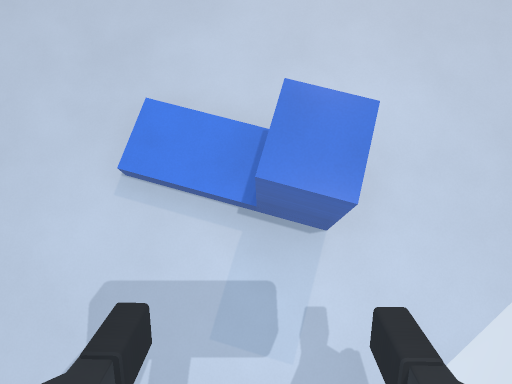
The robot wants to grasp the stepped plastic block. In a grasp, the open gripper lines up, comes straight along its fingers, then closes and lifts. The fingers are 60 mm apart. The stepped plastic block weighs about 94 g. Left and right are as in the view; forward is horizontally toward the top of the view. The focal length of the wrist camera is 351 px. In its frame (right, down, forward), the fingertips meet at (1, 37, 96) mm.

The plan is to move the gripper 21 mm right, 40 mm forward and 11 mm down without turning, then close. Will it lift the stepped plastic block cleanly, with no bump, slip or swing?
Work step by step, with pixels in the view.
Open fingertips: (232, 194) and (413, 196)
Their height above the table: 54 mm
Way in: clear.
The fingers overlap it by 4 mm from their tips.
They meet a corner or a slope.
That's too steep for friction to hold.
Answer: No

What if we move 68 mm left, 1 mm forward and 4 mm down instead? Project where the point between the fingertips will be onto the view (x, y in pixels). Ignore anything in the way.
(24, 321)

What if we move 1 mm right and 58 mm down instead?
(263, 311)
